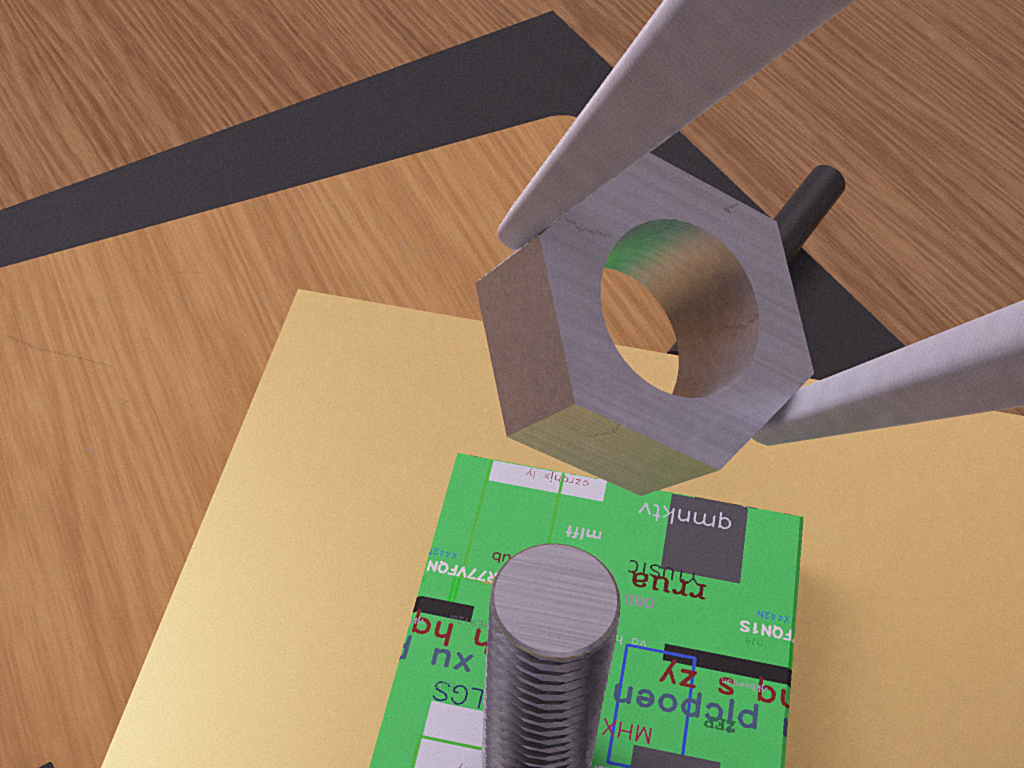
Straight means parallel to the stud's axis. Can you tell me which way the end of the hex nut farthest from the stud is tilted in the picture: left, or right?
Right
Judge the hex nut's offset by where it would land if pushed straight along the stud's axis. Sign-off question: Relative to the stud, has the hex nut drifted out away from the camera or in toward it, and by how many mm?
Out away from the camera, 7 mm
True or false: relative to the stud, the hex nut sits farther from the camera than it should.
True
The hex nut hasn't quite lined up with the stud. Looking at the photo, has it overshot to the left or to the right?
It has overshot to the right.
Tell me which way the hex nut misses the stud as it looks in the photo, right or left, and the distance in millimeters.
Right, 2 millimeters
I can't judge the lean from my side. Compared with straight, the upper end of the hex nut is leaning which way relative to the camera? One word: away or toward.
toward
